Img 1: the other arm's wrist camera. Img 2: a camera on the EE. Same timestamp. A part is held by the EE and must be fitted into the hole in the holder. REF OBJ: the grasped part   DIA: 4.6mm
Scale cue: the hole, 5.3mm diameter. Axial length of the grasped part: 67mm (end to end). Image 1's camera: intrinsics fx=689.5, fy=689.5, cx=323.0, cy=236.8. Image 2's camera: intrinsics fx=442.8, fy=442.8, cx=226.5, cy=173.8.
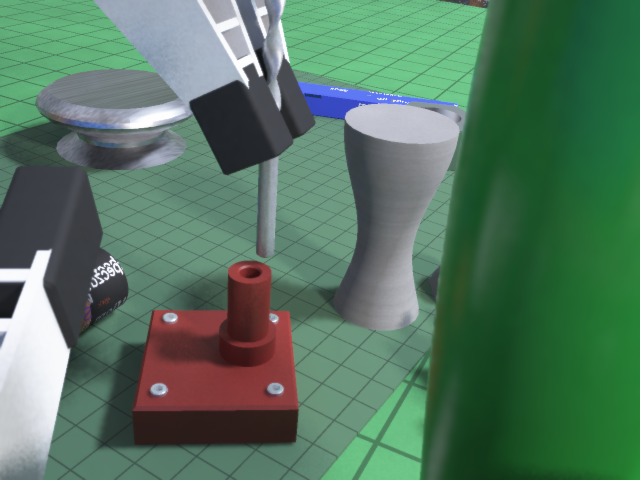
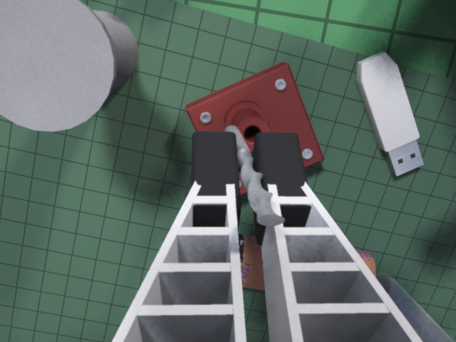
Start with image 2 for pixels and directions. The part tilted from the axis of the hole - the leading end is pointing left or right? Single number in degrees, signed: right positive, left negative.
-1
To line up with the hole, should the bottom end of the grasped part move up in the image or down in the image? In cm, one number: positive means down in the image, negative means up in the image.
0.12
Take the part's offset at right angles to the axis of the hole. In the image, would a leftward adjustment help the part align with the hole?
No
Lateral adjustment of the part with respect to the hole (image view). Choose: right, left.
Right
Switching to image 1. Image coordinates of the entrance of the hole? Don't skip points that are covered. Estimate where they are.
(249, 271)
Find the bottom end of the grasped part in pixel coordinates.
(264, 254)
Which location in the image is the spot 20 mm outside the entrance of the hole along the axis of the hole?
(252, 199)
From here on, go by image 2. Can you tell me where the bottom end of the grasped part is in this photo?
(231, 132)
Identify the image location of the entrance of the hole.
(252, 134)
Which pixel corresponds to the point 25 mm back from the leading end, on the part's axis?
(241, 153)
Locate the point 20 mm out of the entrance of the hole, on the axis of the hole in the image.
(261, 150)
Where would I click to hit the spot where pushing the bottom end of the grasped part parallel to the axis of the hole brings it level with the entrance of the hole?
(231, 131)
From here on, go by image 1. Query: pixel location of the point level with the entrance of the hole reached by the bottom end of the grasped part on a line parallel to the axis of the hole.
(264, 259)
